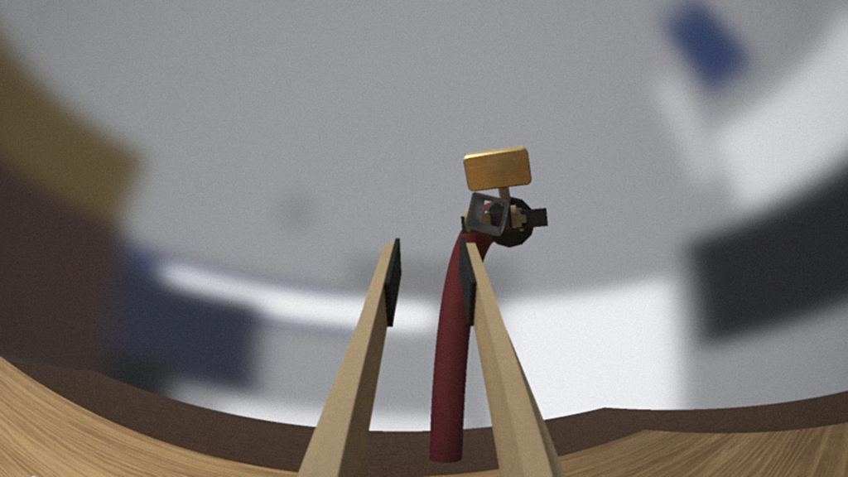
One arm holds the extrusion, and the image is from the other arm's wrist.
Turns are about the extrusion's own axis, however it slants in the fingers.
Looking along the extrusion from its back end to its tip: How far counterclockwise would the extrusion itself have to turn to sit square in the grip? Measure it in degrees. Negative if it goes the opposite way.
-20

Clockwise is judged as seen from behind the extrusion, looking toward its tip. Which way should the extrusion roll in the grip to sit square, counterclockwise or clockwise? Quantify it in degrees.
Clockwise, 20°

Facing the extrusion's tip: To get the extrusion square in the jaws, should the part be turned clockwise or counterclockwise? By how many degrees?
Counterclockwise, 20°
